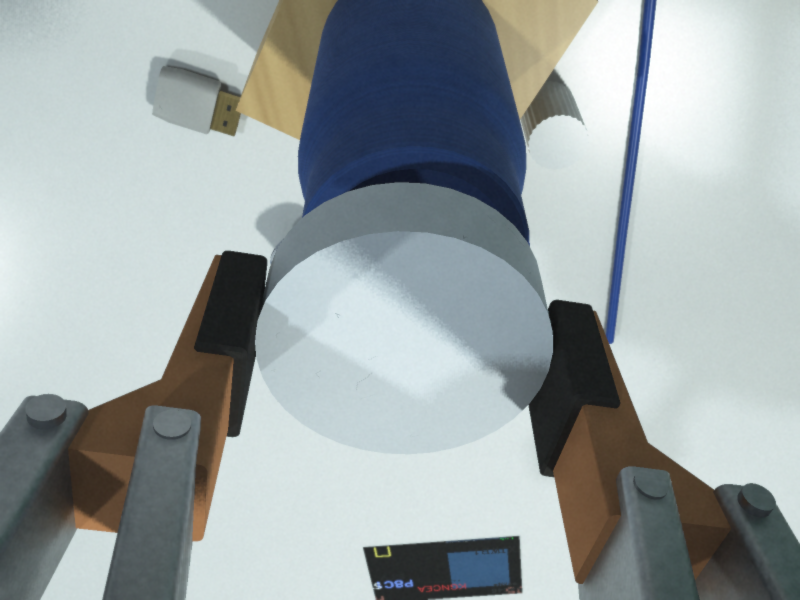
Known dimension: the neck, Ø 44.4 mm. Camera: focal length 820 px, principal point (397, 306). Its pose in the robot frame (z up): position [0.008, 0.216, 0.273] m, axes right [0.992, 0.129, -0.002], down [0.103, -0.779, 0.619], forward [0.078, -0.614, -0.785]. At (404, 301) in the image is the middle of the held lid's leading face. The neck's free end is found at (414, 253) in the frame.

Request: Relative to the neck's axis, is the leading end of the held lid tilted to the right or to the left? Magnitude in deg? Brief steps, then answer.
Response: Leading end at (404, 301)
10 mm back along its center line: (403, 338)
If it were straight, that would be at (404, 338)
The difference has a component of 0.5 px to the left
At about 6.01 px/mm, that's 0.5 / 6.01 = 0.1 mm
Its tail end leans asin(0.1 / 10) = 1° that way, so its leading end points to the right
Answer: Right, 1°

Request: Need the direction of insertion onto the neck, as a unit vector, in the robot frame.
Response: [0.00, 0.00, -1.00]

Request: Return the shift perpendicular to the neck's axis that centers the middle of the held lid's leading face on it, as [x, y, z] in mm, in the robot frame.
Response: [2.0, -0.2, 0.0]

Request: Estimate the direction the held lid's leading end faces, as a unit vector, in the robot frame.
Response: [0.01, 0.01, -1.00]

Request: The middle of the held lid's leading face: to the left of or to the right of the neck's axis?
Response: Left

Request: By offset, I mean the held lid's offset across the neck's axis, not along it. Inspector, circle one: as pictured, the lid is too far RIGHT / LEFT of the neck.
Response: Left

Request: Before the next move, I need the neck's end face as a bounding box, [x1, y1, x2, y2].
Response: [302, 153, 525, 337]

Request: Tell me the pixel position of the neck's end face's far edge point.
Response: (414, 338)

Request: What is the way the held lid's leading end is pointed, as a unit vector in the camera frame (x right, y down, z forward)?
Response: [0.01, -0.63, 0.78]

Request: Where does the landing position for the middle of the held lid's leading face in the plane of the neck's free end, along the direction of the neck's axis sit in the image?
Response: (403, 251)
